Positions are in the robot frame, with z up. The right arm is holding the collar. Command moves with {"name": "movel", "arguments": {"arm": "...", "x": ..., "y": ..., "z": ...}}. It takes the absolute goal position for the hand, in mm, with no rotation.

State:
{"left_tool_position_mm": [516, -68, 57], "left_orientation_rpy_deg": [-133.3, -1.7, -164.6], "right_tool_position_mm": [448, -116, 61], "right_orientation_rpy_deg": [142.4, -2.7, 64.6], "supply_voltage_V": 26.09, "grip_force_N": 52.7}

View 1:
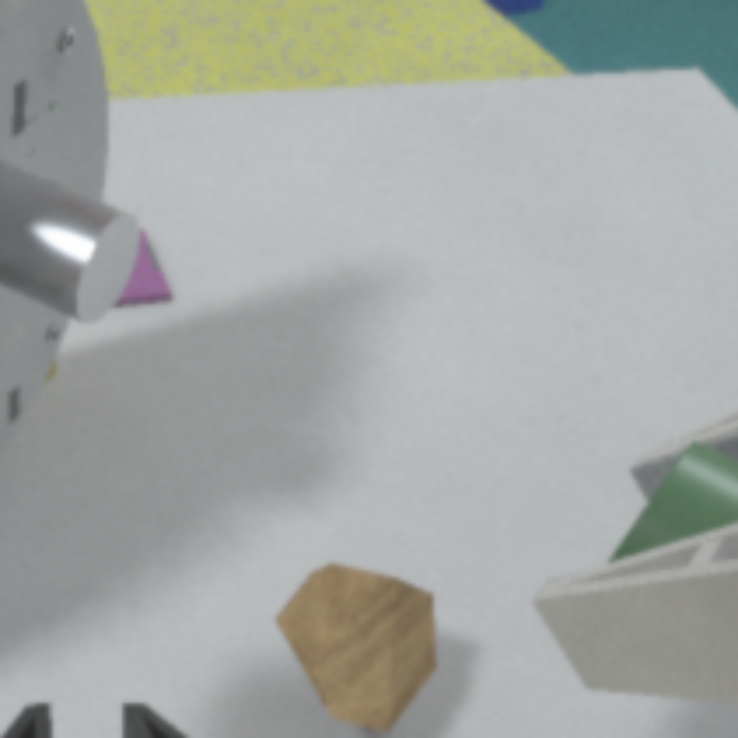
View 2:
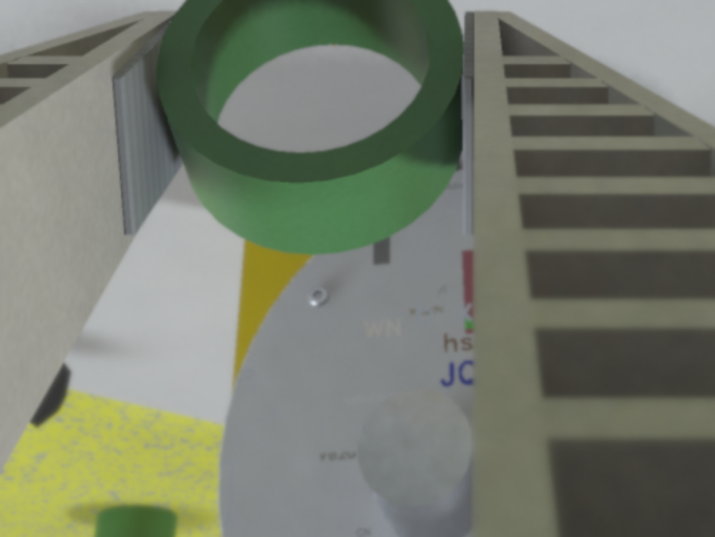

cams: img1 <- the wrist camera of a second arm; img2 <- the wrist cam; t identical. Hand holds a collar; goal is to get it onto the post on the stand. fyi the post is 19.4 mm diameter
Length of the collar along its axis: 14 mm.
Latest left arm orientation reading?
[-133.3, -1.7, -164.6]

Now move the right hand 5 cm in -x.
{"name": "movel", "arguments": {"arm": "right", "x": 398, "y": -116, "z": 61}}
